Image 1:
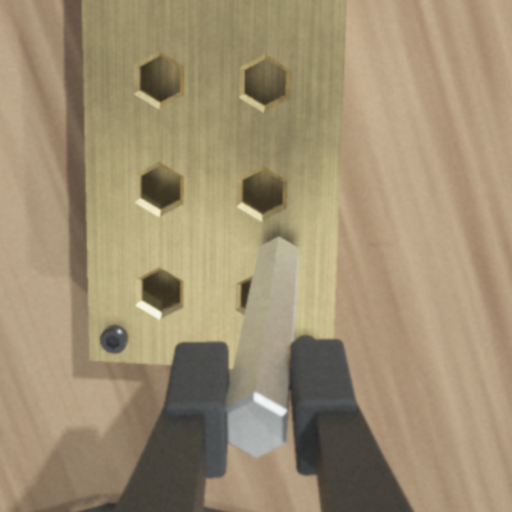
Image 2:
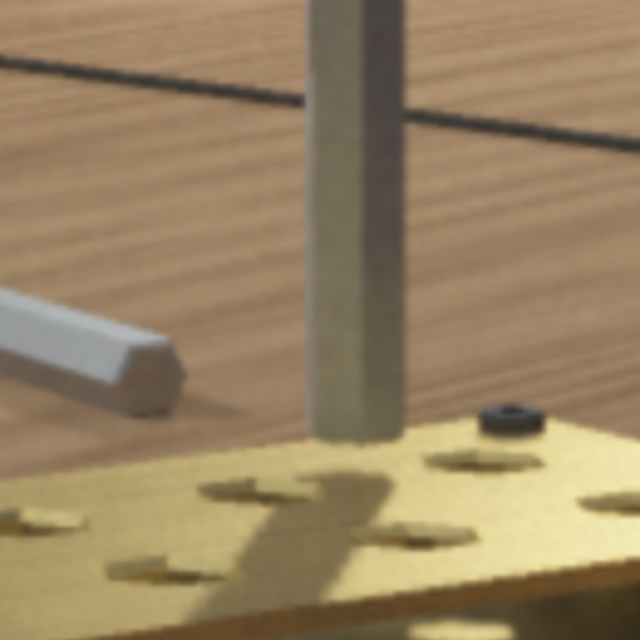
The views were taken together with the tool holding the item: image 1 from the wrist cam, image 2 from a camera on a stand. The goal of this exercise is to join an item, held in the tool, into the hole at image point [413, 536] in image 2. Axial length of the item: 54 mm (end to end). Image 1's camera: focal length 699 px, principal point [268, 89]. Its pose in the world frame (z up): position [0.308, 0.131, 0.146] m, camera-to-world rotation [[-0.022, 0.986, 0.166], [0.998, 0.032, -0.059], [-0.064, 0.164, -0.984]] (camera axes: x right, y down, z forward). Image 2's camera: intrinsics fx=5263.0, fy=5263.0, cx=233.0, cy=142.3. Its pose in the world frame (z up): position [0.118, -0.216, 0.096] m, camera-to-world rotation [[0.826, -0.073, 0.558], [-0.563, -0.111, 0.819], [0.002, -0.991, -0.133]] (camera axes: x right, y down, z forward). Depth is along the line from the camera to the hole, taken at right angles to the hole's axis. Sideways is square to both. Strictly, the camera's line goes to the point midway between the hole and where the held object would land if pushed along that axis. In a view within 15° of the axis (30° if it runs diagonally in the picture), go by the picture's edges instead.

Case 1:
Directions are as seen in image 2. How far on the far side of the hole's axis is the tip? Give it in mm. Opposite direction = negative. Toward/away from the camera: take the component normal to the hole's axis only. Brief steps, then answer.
Image 2: tip at [356, 437], hole at [413, 536]
Image 1: tip at [278, 256], hole at [159, 189]
Let g be the gap along the axis, d the offset away from image 2's camera, and s the offset to the right in image 2
s ≈ -4.6 mm
In image 2 it looks 8.0 mm out along the axis: 0.98 g + 0.21 d = 8.0
In image 1 it looks 26.9 mm across the axis (right is positive): 1.0 d - 0.03 s = 26.9
Solving: g = 2.4 mm, d = 26.8 mm
Final answer: 26.8

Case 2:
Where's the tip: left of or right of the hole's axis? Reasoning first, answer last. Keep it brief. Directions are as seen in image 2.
Tip at [356, 437], hole at [413, 536]
Gap along the axis ≈ 2.5 mm
Pushed straight in, it lands at [355, 467]
Its miss has a component of 58.2 px left
Scale that way ≈ 12.68 px/mm
Offset = 58.2 / 12.68 = 4.6 mm
Final answer: Left

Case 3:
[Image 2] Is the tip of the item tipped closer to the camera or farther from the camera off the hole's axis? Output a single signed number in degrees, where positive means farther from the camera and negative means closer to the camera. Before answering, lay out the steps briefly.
If it were straight, the item would be seen about 79° from end-on
It's seen about 79° from end-on
Its back end leans 79 - 79 = 0°
Final answer: 0
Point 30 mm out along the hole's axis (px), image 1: [117, 247]
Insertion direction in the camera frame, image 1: [0.06, -0.16, 0.98]
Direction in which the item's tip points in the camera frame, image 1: [0.07, -0.15, 0.99]
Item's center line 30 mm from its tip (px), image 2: [355, 72]
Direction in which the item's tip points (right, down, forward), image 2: [0.01, 0.99, 0.14]
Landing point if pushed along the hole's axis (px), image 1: [279, 251]

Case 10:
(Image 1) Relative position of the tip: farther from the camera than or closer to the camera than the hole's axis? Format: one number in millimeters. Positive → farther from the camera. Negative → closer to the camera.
3.3

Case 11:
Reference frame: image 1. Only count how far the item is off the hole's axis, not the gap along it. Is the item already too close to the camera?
No
